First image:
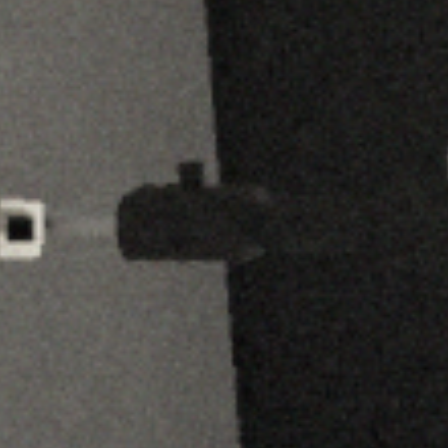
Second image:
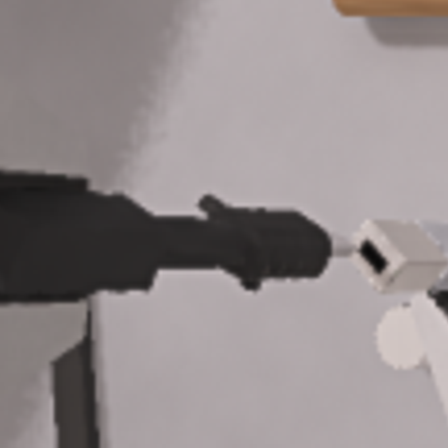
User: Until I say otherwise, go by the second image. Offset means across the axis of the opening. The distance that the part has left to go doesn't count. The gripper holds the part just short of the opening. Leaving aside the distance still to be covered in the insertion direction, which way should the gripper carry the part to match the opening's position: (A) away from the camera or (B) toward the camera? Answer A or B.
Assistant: B
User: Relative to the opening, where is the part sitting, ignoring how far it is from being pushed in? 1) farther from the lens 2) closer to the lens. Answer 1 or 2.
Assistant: 1
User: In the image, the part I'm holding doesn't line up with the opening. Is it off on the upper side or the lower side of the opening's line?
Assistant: upper
